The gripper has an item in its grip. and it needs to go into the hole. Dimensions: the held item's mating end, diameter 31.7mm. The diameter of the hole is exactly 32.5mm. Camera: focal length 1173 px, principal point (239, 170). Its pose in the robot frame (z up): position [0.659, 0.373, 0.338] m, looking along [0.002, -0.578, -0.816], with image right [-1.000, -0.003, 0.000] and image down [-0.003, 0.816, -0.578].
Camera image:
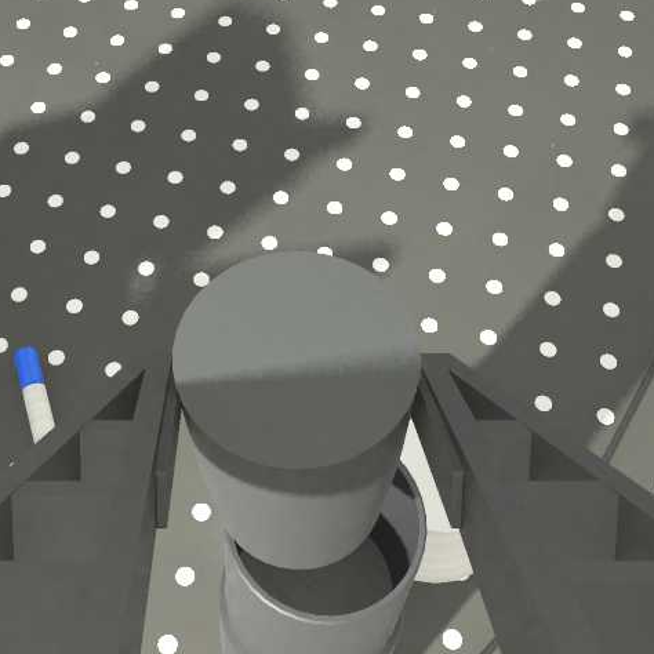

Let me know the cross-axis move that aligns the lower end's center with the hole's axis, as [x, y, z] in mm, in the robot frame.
[-5.2, 0.5, 0.0]
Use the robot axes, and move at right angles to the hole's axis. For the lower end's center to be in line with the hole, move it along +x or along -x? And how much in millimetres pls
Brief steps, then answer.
Move right ≈ 5.2 mm, along [-0.98, 0.17, 0.00]
Move farther from the camera ≈ 0.4 mm, along [-0.17, -0.98, 0.00]
x: 5.2 × -0.98 + 0.4 × -0.17 = -5.2 mm
Final answer: -x, 5.2 mm
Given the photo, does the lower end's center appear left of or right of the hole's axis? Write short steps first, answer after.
Lower end at (298, 486), hole at (325, 518)
Gap along the axis ≈ 13.9 mm
Pushed straight in, it lands at (295, 515)
Its miss has a component of 30.2 px left
Scale that way ≈ 5.82 px/mm
Offset = 30.2 / 5.82 = 5.2 mm
Final answer: left
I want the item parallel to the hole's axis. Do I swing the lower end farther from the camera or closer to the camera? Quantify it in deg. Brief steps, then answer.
Lower end at (298, 486)
30 mm back along its center line: (296, 398)
If it were straight, that would be at (307, 411)
The difference has a component of 11.3 px farther from the camera
At about 6.5 px/mm, that's 11.3 / 6.5 = 1.7 mm
Its back end leans asin(1.7 / 30) = 3° that way, so its lower end points closer to the camera
Final answer: farther, 3 degrees
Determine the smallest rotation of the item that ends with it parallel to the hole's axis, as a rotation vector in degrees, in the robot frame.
[-4, -3, 0]
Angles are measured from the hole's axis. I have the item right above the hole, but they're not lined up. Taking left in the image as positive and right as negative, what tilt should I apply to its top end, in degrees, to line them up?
-3°
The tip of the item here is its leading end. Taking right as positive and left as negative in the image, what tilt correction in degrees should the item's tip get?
-3°
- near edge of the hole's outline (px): (311, 614)
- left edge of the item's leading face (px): (216, 474)
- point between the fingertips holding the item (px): (293, 375)
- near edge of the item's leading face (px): (285, 568)
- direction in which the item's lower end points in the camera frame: [0.05, 0.63, 0.77]
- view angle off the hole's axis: 19 degrees
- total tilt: 5 degrees
